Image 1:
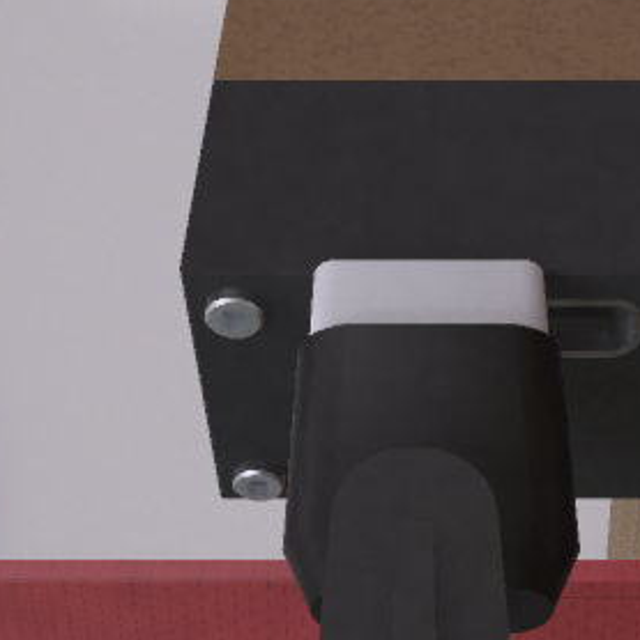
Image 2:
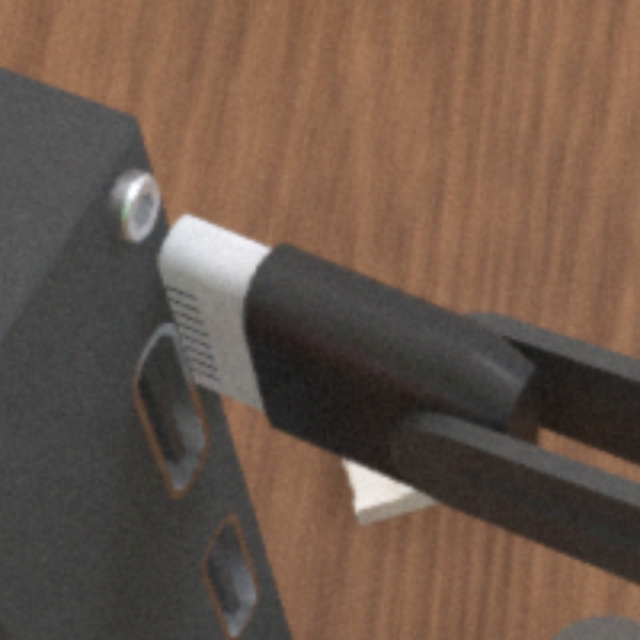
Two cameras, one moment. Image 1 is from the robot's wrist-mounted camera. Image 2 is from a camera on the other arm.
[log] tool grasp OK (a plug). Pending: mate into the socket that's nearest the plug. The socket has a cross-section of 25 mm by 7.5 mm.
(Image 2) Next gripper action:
Move the plug 12.0 mm down in the image and 5.5 mm farther from the camera. Then guide it straight in.
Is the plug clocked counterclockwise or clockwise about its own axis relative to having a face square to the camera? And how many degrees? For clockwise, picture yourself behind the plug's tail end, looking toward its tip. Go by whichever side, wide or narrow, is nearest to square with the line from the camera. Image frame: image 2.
29° clockwise
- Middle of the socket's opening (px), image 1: [521, 328]
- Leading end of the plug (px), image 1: [428, 279]
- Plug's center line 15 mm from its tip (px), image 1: [429, 391]
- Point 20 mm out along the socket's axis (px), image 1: [533, 475]
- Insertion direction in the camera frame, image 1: [0.00, -0.71, 0.70]
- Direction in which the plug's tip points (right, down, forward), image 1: [0.00, -0.74, 0.67]
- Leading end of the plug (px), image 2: [192, 303]
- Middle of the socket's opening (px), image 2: [173, 415]
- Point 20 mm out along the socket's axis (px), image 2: [335, 479]
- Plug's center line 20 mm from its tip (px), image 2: [358, 373]
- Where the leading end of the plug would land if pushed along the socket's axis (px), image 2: [189, 302]
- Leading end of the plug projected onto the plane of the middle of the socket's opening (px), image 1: [428, 278]
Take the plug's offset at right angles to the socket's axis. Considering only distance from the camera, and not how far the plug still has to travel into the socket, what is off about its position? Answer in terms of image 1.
It is too close to the camera
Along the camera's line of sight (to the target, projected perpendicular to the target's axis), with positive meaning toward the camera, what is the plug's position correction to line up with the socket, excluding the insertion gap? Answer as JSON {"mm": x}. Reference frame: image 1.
{"mm": -8.7}
